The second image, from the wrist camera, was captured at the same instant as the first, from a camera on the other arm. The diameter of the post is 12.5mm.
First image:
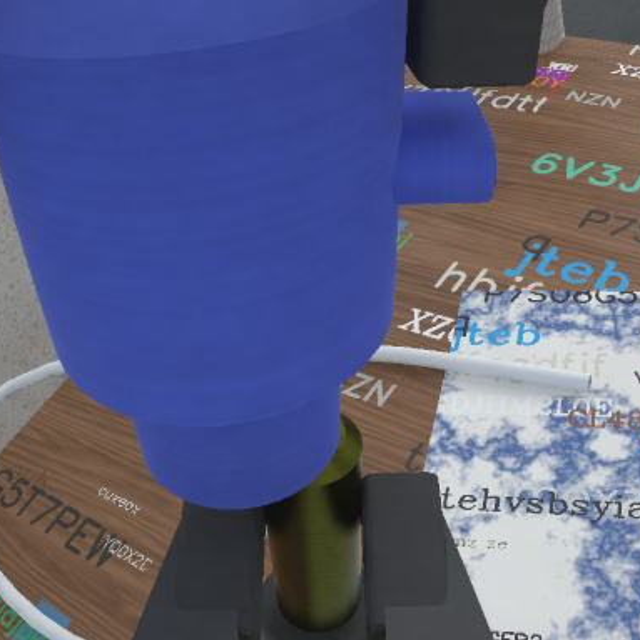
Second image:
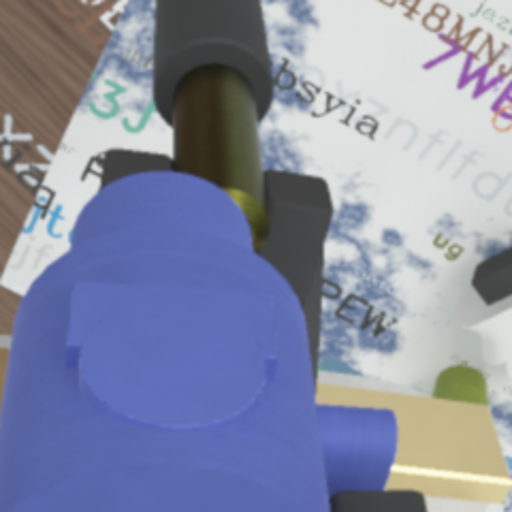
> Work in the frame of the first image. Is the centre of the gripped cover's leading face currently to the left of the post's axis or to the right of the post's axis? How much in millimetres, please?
left, 8 mm

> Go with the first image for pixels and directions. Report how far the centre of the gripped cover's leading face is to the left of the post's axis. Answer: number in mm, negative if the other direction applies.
8

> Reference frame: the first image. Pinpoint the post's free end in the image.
(308, 433)

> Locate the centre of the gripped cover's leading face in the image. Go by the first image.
(240, 429)

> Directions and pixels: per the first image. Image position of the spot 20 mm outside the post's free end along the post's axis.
(301, 300)

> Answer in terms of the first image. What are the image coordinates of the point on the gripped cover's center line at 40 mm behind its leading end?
(197, 108)

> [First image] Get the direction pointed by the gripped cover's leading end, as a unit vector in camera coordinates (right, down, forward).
[-0.01, 0.60, 0.80]

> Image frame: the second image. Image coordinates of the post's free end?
(221, 236)

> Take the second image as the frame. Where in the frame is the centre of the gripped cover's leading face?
(161, 245)

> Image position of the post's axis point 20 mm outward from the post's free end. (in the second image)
(227, 339)

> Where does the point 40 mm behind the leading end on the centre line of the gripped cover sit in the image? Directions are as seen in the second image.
(158, 484)

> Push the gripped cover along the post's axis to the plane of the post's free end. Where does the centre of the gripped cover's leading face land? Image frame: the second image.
(161, 235)

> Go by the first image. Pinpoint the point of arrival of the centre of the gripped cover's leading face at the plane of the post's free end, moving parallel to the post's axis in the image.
(241, 441)

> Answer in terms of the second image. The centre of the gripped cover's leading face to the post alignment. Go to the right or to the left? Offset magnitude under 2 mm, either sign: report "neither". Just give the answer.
right
